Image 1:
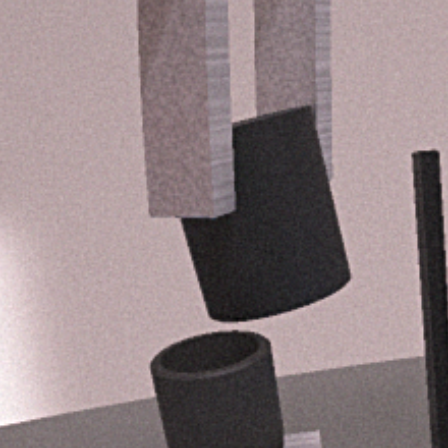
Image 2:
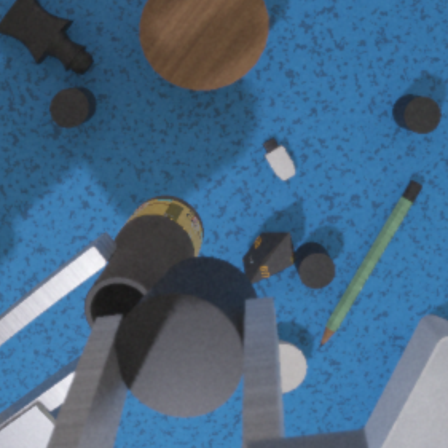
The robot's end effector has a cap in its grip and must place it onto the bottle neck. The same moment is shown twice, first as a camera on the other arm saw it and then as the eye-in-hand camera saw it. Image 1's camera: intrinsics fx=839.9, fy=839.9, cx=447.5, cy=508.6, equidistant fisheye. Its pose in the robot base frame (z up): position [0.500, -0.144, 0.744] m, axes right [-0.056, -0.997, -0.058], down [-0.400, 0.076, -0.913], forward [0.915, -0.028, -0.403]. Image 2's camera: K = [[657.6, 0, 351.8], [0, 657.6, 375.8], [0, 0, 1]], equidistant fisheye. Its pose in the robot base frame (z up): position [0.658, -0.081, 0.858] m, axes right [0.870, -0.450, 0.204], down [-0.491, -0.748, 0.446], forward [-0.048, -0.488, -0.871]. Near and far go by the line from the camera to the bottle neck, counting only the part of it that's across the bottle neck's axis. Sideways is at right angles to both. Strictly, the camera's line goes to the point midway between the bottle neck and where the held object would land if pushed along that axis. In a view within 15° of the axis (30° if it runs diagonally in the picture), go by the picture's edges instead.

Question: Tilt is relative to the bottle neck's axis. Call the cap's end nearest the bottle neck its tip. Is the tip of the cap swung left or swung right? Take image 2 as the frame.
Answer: It's swung right.
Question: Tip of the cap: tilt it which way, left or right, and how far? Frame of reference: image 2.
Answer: 5° to the left
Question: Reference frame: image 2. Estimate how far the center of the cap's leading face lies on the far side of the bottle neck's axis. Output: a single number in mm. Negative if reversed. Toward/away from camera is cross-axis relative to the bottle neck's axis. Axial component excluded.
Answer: -10.0
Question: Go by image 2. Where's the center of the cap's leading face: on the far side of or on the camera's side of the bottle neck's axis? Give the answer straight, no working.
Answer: camera's side
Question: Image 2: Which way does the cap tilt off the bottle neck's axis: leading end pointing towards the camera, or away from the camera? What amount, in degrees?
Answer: 6° away
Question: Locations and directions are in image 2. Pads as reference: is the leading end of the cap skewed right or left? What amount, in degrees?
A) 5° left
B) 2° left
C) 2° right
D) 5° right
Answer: D
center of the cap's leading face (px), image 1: [279, 295]
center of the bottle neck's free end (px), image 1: [209, 351]
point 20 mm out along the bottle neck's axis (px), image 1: [187, 214]
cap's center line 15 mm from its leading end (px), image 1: [255, 205]
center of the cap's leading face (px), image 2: [205, 309]
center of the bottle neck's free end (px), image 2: [120, 312]
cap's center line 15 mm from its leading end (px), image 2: [192, 332]
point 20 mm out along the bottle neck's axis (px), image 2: [97, 357]
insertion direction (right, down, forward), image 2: [-0.07, -0.52, 0.85]
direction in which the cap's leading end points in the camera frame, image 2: [-0.03, -0.40, 0.92]
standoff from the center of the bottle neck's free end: 1.8 mm
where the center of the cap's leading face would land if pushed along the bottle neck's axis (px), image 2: [206, 305]
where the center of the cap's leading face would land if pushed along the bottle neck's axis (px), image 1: [281, 305]
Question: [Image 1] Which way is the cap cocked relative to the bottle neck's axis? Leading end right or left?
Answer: right
